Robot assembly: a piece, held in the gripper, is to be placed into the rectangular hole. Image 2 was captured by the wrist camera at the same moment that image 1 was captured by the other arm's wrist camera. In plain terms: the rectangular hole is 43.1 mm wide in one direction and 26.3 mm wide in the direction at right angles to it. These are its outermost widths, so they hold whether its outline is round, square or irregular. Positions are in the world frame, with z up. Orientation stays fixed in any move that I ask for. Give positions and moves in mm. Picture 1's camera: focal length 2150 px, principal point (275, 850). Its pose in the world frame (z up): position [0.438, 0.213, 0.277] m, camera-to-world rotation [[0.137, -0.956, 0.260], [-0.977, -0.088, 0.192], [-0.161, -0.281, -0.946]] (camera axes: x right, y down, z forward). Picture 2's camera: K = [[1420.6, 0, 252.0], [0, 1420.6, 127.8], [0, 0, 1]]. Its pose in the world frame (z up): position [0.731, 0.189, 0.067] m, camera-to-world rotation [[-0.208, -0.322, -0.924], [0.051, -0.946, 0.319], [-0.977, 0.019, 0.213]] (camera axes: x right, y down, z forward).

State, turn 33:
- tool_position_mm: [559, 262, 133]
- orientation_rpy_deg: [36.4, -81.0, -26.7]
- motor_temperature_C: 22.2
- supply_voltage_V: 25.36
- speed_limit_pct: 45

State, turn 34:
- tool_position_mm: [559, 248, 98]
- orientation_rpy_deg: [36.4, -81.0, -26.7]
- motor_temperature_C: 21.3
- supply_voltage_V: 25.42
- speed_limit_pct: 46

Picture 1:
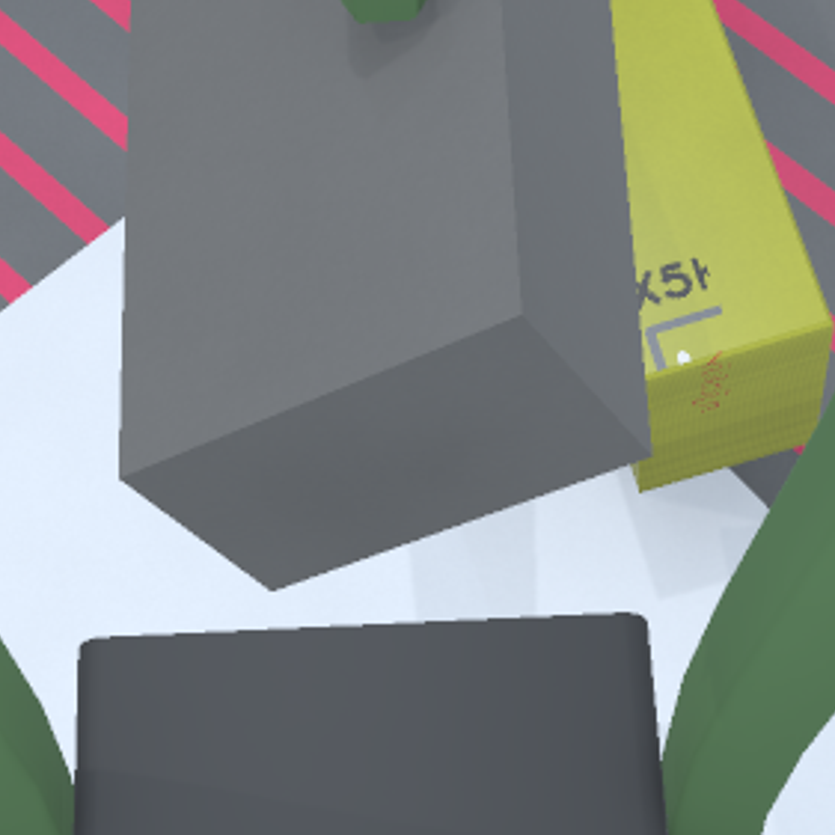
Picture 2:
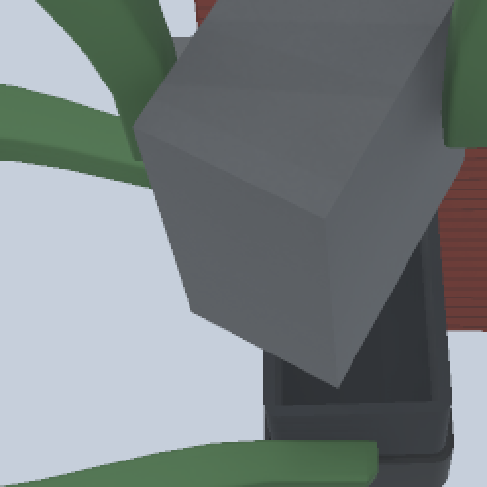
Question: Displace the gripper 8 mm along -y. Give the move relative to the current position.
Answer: [0, -8, 0]
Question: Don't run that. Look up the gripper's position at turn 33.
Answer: [559, 262, 133]
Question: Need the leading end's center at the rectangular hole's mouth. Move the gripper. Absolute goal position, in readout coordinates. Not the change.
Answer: [536, 247, 98]
